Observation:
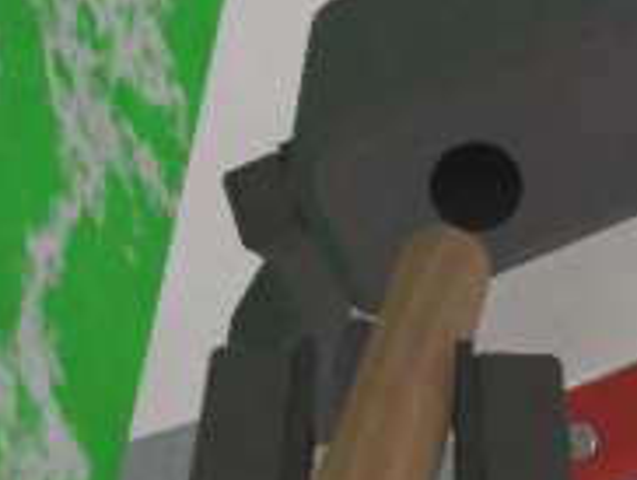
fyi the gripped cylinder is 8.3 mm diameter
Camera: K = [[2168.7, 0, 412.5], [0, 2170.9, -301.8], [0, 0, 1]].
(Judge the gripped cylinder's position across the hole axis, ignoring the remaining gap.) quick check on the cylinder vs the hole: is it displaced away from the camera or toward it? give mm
away from the camera, 3.3 mm

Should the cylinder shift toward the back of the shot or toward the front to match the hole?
Toward the front

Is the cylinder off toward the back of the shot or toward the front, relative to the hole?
Toward the back

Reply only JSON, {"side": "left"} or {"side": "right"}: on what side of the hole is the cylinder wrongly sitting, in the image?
{"side": "left"}

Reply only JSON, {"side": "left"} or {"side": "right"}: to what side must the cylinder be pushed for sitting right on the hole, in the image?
{"side": "right"}

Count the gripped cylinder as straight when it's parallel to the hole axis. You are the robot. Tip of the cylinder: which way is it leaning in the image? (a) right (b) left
a

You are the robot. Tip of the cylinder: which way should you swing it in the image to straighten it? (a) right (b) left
b
